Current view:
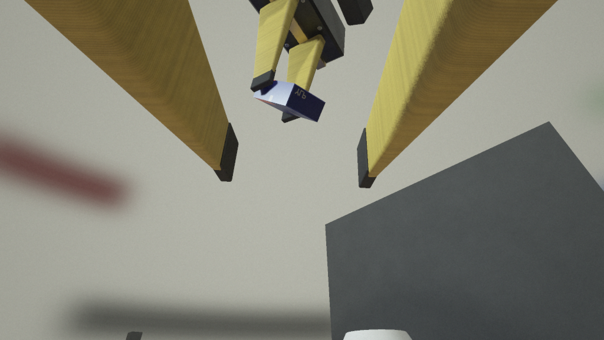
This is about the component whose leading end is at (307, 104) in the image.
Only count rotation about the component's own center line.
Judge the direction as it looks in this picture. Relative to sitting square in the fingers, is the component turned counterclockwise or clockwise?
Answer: counterclockwise

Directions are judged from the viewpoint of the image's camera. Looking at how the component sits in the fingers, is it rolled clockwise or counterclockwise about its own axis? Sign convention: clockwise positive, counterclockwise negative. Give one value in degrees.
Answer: -17
